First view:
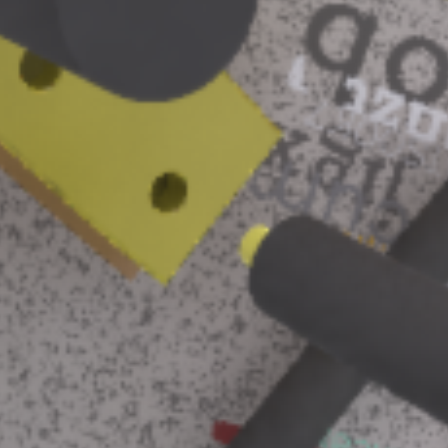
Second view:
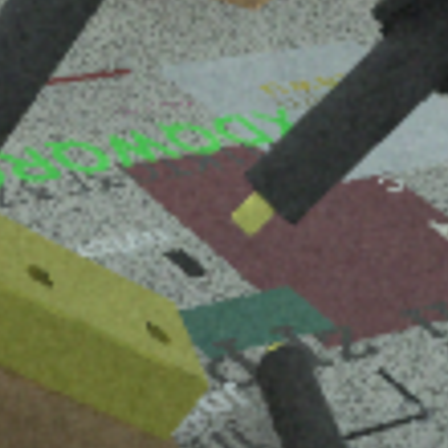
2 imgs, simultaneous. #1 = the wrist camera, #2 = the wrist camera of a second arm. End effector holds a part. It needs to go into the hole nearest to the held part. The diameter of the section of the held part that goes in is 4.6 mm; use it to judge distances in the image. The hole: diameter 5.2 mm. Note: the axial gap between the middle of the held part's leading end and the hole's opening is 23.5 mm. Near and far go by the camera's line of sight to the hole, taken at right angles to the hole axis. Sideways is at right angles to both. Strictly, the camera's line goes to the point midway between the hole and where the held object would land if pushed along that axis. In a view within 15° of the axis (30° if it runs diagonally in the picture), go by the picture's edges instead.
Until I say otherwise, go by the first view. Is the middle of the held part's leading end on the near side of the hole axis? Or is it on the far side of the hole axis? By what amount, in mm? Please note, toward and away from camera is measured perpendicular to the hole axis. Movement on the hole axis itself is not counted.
near side, 0.1 mm
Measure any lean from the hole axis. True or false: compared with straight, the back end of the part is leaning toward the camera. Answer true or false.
false
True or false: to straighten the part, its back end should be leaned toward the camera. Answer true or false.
true
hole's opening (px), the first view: (169, 193)
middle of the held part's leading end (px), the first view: (255, 245)
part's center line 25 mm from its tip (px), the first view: (414, 336)
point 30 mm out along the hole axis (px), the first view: (285, 262)
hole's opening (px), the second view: (159, 333)
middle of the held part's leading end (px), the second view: (241, 225)
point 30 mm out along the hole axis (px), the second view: (266, 194)
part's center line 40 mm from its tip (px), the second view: (424, 50)
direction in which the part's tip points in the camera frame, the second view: [-0.70, 0.68, 0.21]
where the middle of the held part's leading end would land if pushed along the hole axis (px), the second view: (158, 333)
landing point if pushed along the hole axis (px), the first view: (168, 192)
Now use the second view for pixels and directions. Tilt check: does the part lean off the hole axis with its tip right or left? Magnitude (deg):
left, 8°
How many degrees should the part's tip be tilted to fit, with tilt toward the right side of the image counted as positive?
8°
